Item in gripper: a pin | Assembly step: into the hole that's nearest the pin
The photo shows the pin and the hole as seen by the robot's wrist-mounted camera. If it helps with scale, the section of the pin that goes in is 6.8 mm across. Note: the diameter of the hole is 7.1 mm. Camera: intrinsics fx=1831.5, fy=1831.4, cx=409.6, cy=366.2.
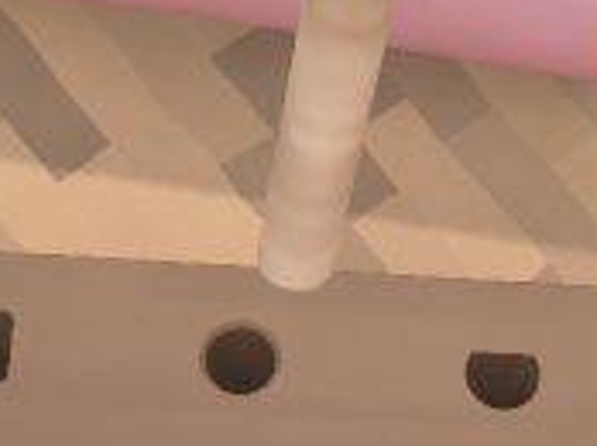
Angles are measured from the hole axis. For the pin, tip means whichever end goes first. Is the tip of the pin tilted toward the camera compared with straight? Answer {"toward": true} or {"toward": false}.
{"toward": true}
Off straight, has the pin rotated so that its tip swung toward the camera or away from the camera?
Toward the camera
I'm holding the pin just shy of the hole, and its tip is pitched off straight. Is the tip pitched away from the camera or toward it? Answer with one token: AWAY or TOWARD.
TOWARD
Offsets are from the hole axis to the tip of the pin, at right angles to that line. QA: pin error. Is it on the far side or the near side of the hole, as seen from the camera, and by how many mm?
Far side, 1.2 mm
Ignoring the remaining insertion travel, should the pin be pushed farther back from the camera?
No.
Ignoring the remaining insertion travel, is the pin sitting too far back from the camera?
Yes.
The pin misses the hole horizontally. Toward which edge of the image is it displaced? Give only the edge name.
right
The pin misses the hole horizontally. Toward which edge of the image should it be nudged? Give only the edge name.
left
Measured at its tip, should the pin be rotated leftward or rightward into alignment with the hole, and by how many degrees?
Rightward, 5°
